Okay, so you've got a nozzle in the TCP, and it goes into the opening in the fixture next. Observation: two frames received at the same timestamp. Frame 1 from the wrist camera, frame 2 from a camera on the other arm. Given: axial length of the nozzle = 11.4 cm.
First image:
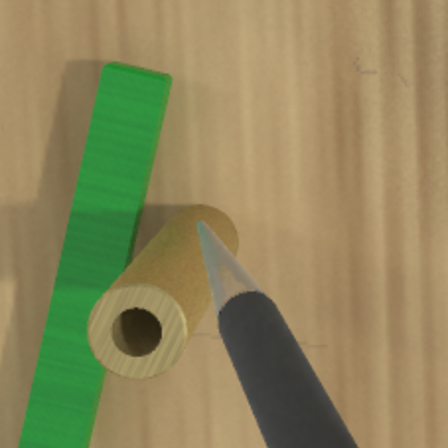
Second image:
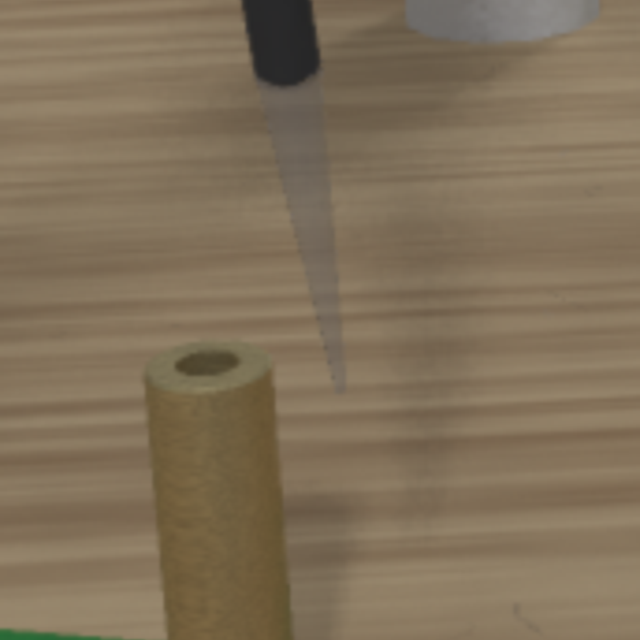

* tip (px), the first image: (201, 224)
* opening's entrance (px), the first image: (136, 332)
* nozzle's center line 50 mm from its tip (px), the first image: (262, 349)
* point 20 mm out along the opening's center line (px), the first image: (102, 381)
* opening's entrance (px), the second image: (207, 363)
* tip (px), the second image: (340, 390)
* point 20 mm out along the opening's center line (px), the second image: (193, 190)
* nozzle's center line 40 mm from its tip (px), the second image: (288, 76)
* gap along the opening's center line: 0.3 mm
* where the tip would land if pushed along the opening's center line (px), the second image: (341, 392)
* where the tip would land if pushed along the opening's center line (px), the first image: (201, 224)
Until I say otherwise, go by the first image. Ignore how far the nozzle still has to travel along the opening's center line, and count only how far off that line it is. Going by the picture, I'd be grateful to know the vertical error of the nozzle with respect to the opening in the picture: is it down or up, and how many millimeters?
Up, 15.3 mm
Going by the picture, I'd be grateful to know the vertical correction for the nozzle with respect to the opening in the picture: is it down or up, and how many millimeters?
Down, 15.3 mm
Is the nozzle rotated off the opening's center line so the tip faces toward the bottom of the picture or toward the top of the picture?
up
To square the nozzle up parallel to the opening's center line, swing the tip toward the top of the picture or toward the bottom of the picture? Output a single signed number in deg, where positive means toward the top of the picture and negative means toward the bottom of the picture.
-2.6
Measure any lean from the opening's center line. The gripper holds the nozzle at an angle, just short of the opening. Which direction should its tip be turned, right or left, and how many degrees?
Right, 16.2 degrees
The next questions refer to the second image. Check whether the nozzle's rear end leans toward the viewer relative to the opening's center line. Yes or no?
yes
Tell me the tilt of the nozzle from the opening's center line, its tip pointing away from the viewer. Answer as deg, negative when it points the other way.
+15.7
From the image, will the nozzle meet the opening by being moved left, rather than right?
Yes
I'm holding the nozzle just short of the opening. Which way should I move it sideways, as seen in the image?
Left.
